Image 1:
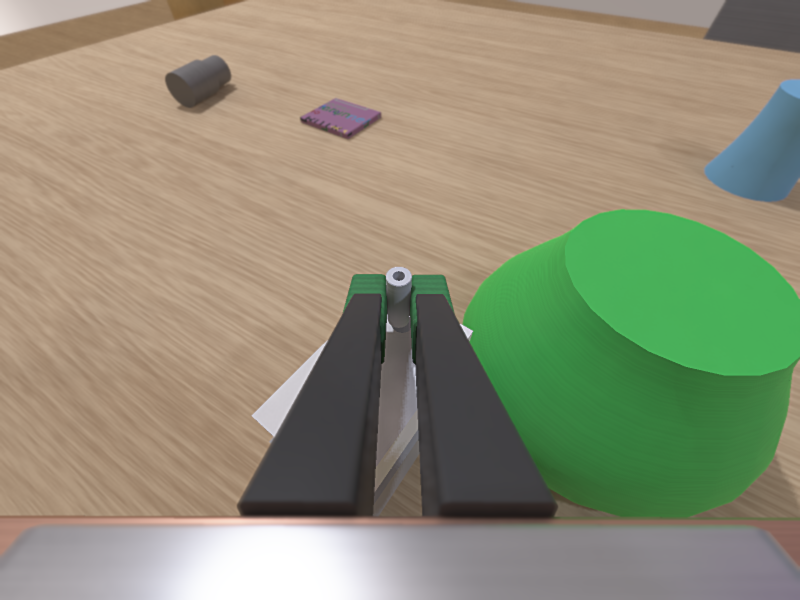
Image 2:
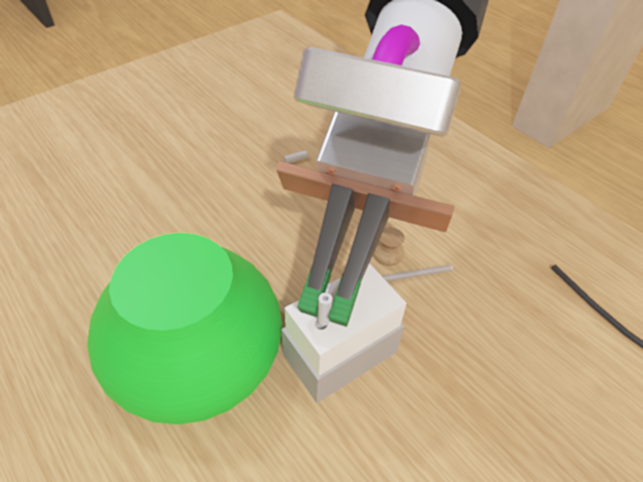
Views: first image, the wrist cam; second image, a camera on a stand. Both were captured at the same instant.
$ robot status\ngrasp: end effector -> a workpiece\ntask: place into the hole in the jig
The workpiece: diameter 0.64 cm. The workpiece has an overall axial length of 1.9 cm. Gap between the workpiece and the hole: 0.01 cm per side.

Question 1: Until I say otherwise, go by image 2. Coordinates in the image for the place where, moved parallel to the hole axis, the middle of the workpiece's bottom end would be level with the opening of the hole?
(323, 323)
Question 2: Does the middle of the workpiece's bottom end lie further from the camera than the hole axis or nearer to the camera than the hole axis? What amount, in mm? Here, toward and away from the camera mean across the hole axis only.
0.4 mm further
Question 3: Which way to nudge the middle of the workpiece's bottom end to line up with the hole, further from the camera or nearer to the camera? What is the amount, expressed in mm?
0.4 mm nearer
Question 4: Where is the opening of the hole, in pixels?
(321, 324)
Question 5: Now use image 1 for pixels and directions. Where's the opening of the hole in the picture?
(402, 323)
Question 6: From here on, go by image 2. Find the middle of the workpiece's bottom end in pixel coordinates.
(324, 319)
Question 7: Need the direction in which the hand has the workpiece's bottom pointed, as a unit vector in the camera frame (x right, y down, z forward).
[-0.03, 0.67, 0.74]
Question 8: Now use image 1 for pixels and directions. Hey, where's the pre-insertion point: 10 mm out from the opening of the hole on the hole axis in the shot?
(402, 303)
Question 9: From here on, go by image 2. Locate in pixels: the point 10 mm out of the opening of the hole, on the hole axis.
(321, 313)
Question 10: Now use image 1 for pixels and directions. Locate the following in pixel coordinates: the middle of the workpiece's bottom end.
(398, 318)
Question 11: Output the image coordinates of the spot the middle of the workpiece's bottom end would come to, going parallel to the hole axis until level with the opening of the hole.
(398, 325)
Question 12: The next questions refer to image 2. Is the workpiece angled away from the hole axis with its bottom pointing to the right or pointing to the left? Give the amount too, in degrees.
0°
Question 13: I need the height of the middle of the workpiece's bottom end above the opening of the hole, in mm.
3.7
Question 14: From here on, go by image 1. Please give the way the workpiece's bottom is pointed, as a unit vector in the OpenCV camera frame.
[-0.01, 0.60, 0.80]
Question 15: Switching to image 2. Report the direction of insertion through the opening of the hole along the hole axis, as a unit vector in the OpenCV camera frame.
[-0.02, 0.66, 0.75]
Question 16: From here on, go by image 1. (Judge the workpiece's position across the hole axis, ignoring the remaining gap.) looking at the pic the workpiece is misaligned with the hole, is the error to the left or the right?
to the left
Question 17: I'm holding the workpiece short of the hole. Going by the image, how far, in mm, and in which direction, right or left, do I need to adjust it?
1.1 mm, right
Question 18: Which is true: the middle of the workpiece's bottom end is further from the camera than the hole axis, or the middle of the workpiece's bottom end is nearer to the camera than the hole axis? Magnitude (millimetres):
0.7 mm nearer
